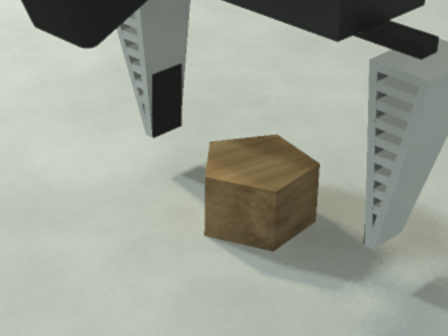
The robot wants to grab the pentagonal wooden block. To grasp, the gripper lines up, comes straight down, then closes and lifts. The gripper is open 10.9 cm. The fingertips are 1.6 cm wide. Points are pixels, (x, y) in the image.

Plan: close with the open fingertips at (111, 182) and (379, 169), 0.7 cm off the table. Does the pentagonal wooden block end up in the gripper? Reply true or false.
true
